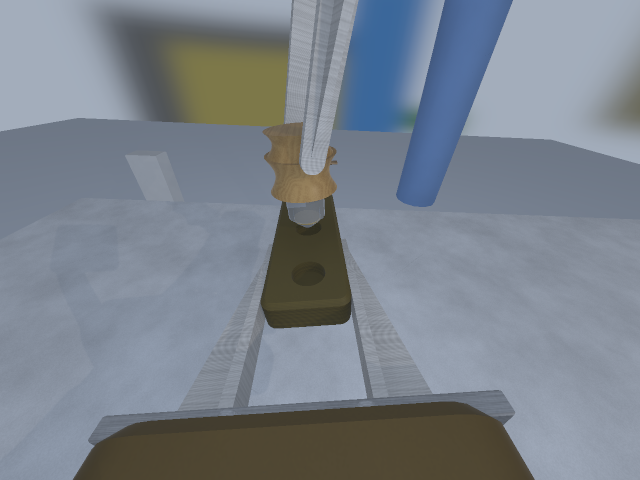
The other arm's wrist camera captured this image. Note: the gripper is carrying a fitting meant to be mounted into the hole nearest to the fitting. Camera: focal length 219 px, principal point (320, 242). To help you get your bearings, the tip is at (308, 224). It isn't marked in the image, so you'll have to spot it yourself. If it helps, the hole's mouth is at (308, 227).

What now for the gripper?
It's lined up and straight, so slide it straight in.
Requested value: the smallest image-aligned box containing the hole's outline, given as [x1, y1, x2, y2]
[295, 220, 321, 235]
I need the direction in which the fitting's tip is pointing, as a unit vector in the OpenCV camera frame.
[0.06, 0.79, 0.60]
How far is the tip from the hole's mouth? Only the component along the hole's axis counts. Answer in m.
0.0026 m
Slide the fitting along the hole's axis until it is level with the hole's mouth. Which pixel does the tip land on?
(308, 227)
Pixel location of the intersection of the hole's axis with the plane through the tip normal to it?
(308, 224)
